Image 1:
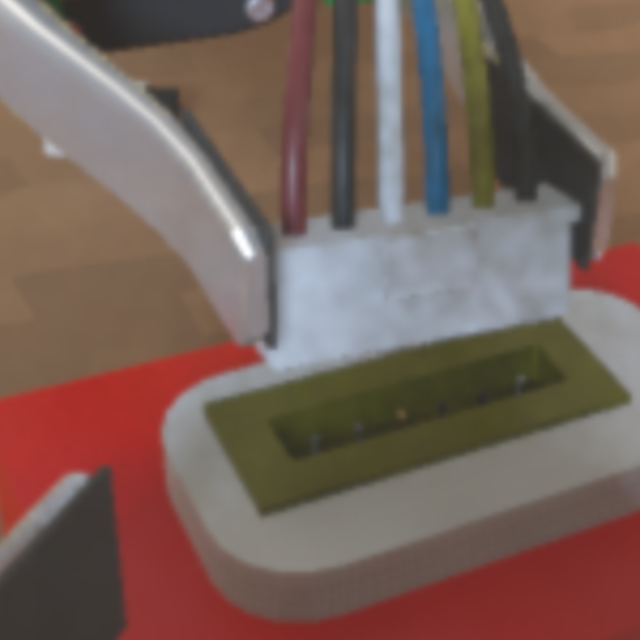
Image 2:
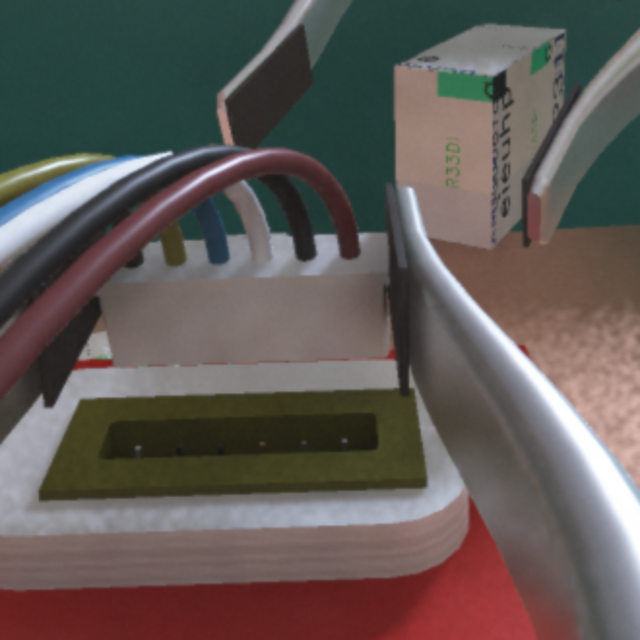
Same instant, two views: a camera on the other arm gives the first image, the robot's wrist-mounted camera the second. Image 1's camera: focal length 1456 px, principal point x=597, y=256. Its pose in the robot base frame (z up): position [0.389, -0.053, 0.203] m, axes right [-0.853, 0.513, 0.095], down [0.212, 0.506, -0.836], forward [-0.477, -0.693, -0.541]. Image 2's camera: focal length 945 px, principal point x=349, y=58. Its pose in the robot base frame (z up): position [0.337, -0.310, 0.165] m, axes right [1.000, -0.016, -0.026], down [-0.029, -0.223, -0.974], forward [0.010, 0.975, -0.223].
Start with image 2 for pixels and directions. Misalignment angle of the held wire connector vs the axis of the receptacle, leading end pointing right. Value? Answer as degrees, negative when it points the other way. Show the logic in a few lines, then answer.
Leading end at x=253, y=343
10 mm back along its center line: x=245, y=287
If it were straight, that would be at x=249, y=278
The difference has a component of 5.1 px left
At about 7.17 px/mm, that's 5.1 / 7.17 = 0.7 mm
Its tail end leans asin(0.7 / 10) = 4° that way, so its leading end points right
=> 4

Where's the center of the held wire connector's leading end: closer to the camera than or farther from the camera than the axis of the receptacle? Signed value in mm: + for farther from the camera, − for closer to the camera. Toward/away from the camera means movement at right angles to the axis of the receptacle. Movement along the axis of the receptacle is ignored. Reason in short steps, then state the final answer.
Image 2: leading end at x=253, y=343, receptacle at x=241, y=435
Image 1: leading end at x=416, y=329, receptacle at x=422, y=399
Let g be the gap along the axis, d the offset away from image 2's camera, and s the offset to the right in image 2
s ≈ 2.5 mm
In image 2 it looks 12.1 mm out along the axis: 0.83 g + 0.56 d - 0.01 s = 12.1
In image 1 it looks 8.6 mm out along the axis: 0.78 g - 0.52 d - 0.35 s = 8.6
Solving: g = 13.4 mm, d = 1.8 mm
=> 1.8

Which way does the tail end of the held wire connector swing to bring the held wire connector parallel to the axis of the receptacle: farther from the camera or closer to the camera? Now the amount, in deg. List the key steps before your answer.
If it were straight, the held wire connector would be seen about 61° from end-on
It's seen about 49° from end-on
Its tail end leans 61 - 49 = 12° closer to the camera, so its leading end points farther from the camera
=> farther, 12°

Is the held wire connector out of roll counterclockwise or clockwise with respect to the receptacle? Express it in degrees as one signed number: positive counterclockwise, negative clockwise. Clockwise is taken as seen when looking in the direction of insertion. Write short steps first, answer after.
Across its leading end, its midline runs from x=120, y=347 to x=388, y=338
Matched to the receptacle, that would run from x=118, y=352 to x=388, y=333
So it's rolled about 3° clockwise
=> -3

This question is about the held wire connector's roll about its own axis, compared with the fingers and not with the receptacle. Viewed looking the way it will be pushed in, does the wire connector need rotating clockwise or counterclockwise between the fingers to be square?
counterclockwise

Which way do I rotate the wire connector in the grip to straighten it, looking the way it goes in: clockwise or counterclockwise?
counterclockwise
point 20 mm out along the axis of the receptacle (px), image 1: x=427, y=272
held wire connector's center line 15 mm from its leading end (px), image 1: x=414, y=216
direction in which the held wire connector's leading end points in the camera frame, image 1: [-0.03, 0.93, 0.37]
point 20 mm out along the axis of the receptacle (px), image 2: x=233, y=308
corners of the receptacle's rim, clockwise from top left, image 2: x=111, y=421, x=376, y=412, x=378, y=450, x=96, y=459
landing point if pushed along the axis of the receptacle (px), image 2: x=257, y=425
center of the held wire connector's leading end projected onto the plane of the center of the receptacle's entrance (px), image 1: x=413, y=413

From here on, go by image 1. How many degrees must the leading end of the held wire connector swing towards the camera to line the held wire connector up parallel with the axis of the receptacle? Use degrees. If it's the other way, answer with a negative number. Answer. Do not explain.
-12

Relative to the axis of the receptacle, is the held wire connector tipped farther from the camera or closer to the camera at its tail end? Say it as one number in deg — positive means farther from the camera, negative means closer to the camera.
12
